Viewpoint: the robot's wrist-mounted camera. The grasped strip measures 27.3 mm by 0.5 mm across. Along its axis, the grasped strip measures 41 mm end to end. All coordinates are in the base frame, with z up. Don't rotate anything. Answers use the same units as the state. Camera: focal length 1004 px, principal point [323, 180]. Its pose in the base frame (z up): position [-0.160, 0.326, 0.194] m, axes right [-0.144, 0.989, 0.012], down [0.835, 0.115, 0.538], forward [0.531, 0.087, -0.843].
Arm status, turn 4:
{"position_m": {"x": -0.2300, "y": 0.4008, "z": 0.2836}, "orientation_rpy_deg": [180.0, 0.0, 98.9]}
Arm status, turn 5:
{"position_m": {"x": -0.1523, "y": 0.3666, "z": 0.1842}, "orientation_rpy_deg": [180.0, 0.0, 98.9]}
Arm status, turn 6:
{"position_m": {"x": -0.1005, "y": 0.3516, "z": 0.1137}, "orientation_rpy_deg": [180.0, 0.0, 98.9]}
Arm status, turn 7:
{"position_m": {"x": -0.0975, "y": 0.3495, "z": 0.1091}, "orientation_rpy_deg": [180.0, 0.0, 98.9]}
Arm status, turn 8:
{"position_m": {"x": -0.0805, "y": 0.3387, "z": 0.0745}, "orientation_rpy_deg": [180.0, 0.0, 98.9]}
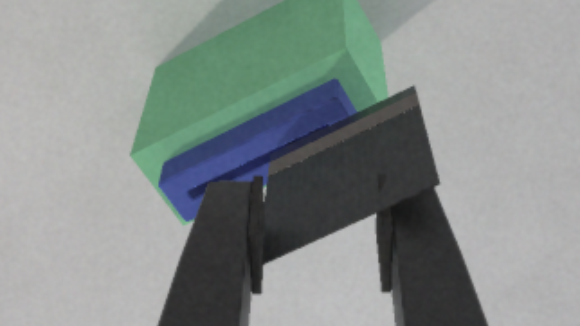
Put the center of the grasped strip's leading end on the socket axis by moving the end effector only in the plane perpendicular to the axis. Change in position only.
{"x": 0.0108, "y": -0.0131, "z": 0.0000}

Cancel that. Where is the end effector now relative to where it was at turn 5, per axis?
{"x": 0.0718, "y": -0.0279, "z": -0.1097}
